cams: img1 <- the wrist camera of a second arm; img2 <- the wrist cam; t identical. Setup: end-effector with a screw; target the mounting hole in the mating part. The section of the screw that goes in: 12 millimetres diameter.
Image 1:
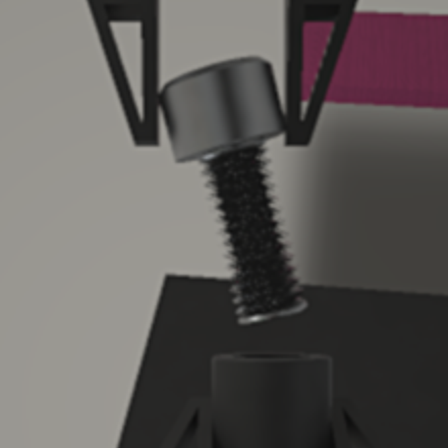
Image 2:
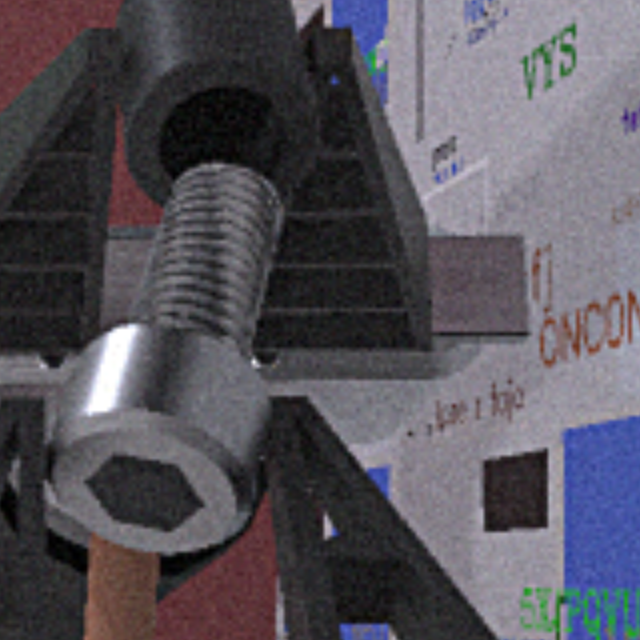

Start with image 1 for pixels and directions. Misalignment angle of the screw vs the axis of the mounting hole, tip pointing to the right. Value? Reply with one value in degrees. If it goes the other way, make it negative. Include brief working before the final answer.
Tip at [273, 315]
30 mm back along its center line: [227, 133]
If it were straight, that would be at [274, 129]
The difference has a component of 46.8 px to the left
At about 6.22 px/mm, that's 46.8 / 6.22 = 7.5 mm
Its back end leans asin(7.5 / 30) = 14° that way, so its tip points to the right
=> 14
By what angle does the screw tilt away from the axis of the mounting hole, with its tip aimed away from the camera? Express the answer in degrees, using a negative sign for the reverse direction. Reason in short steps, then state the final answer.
If it were straight, the screw would be seen about 90° from end-on
It's seen about 83° from end-on
Its back end leans 90 - 83 = 7° nearer to the camera, so its tip points further from the camera
=> 7
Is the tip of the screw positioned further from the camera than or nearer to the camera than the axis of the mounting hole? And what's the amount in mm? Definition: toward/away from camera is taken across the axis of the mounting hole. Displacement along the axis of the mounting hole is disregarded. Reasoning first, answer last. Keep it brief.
Image 1: tip at [273, 315], mounting hole at [271, 356]
Image 2: tip at [225, 205], mounting hole at [222, 142]
Let g be the gap along the axis, d the offset away from image 1's camera, and s the offset to the right in image 1
s ≈ 0.2 mm
In image 1 it looks 6.9 mm out along the axis: 1.0 g + 0.06 d = 6.9
In image 2 it looks 6.3 mm out along the axis: 0.55 g - 0.8 d + 0.23 s = 6.3
Solving: g = 7.1 mm, d = -3.0 mm
=> nearer, 3.0 mm
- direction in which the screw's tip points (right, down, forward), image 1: [0.26, 0.94, 0.21]
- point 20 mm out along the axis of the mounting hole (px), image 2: [240, 258]
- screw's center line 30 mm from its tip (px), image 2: [165, 417]
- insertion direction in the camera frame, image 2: [-0.01, -0.68, 0.73]
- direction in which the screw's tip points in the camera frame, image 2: [0.25, -0.73, 0.64]
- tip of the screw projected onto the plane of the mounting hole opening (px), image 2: [220, 167]
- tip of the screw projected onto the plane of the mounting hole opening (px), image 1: [272, 357]
